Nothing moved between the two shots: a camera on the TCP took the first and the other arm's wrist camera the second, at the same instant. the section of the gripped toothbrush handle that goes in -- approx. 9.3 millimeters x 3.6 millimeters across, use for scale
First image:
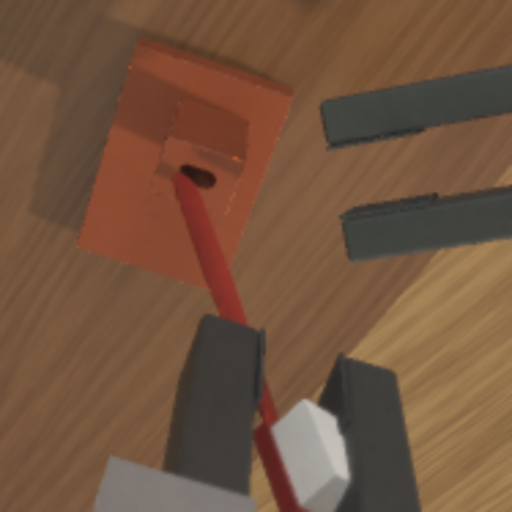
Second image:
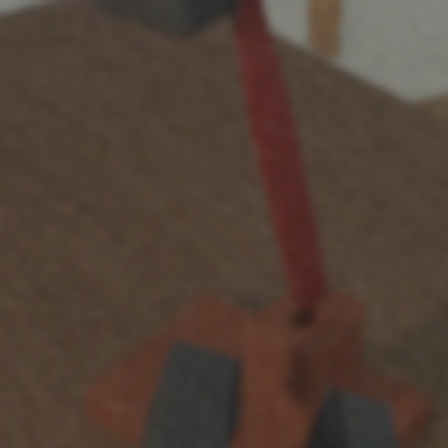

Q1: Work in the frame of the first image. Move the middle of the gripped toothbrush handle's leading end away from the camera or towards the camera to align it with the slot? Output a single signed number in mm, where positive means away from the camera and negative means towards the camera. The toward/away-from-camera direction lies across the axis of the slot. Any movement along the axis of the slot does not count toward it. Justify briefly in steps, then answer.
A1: The first image: leading end at (182, 178), slot at (196, 176)
The second image: leading end at (311, 301), slot at (307, 314)
Let g be the gap along the axis, d the offset away from the first image's camera, and s the offset to the right in the first image
s ≈ -3.8 mm
In the first image it looks 1.5 mm out along the axis: 0.38 g + 0.93 d + 0.02 s = 1.5
In the second image it looks 3.2 mm out along the axis: 0.79 g + 0.3 d - 0.54 s = 3.2
Solving: g = 1.0 mm, d = 1.3 mm
Answer: -1.3
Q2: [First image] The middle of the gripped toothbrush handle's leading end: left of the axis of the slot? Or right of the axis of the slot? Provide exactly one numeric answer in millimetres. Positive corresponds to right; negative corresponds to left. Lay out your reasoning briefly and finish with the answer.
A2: Leading end at (182, 178), slot at (196, 176)
Gap along the axis ≈ 0.9 mm
Pushed straight in, it lands at (183, 177)
Its miss has a component of 13.1 px left
Scale that way ≈ 3.44 px/mm
Offset = 13.1 / 3.44 = 3.8 mm
Answer: -3.8
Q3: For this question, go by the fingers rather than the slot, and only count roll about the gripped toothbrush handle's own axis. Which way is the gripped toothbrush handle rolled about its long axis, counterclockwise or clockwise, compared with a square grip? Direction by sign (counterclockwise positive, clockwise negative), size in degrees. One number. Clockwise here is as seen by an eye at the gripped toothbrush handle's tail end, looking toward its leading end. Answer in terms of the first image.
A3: -25
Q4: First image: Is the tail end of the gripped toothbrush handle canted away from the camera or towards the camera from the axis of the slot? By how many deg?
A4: Away, 2°
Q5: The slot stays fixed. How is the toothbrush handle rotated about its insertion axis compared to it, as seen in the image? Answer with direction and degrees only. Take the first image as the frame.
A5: clockwise 25 degrees
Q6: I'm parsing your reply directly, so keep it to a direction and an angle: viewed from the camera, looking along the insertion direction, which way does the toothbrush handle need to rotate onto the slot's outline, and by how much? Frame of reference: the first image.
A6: counterclockwise 25°
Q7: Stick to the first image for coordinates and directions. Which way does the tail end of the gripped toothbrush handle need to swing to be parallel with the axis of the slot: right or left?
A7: Left
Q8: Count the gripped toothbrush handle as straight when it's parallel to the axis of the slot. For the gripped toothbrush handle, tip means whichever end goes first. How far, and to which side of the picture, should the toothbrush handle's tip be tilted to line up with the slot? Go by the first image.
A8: 17° to the right
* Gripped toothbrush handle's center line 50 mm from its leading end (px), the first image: (216, 271)
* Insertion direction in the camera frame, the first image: [0.01, -0.38, 0.92]
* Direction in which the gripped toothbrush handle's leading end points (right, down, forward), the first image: [-0.26, -0.47, 0.84]
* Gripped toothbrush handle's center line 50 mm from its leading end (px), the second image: (277, 143)
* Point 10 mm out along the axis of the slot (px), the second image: (309, 279)
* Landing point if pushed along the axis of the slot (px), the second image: (311, 304)
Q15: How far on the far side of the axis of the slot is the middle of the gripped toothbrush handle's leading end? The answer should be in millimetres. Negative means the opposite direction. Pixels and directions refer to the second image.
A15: 4.0
